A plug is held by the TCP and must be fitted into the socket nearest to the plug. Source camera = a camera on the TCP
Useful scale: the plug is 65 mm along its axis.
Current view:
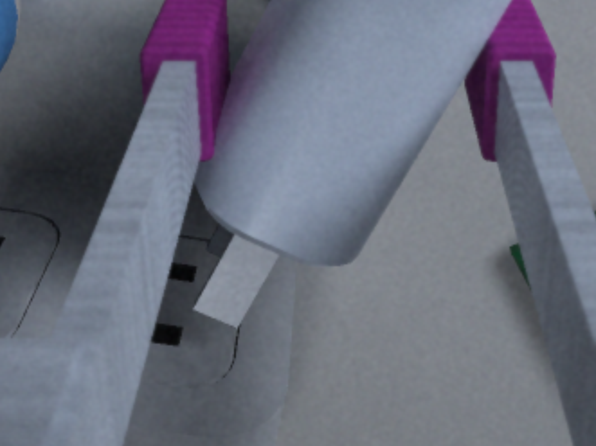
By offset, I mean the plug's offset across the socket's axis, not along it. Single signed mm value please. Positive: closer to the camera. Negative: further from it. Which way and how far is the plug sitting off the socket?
4.8
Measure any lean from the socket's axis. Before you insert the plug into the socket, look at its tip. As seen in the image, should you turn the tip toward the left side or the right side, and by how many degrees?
The right side, 17 degrees
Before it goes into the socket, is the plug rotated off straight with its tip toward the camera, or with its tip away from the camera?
It's rotated with its tip toward the camera.
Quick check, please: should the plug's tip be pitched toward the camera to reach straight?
No
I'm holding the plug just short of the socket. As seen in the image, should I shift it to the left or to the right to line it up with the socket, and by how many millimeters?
To the left, 8.1 mm
